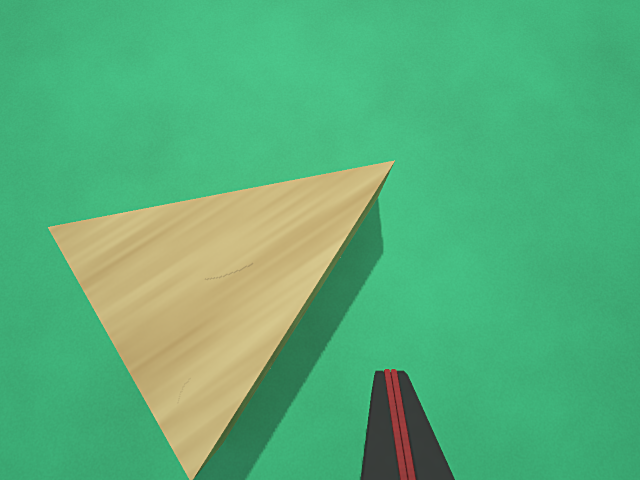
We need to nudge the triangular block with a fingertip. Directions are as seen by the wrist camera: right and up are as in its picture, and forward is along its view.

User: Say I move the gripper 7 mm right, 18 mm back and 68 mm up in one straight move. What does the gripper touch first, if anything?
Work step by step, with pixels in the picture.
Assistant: Path of the gripper's tip: [388, 377] to [430, 110]
Height above the table: 23 mm to 56 mm
Nothing is in the way.
Answer: Nothing
